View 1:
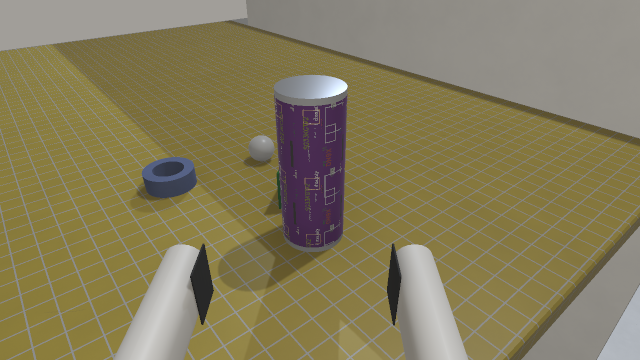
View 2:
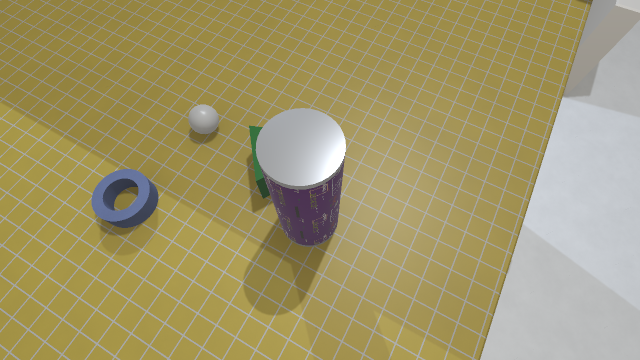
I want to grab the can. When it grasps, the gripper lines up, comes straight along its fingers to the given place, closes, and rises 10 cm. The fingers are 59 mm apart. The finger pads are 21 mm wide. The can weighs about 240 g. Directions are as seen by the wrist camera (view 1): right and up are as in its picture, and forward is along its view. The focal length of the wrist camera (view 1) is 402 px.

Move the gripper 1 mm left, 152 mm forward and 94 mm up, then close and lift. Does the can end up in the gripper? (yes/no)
yes

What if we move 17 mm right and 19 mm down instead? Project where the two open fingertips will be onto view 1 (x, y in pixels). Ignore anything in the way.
[261, 324] and [441, 324]

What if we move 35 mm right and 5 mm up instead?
[316, 251] and [497, 251]

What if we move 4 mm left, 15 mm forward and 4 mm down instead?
[211, 270] and [372, 270]

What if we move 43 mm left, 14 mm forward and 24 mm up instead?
[101, 193] and [263, 192]

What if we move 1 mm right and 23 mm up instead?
[213, 198] and [392, 198]

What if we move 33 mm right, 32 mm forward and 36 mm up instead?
[311, 163] and [456, 163]

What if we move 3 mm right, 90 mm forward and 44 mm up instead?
[259, 152] and [366, 152]

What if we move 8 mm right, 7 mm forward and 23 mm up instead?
[239, 195] and [410, 195]
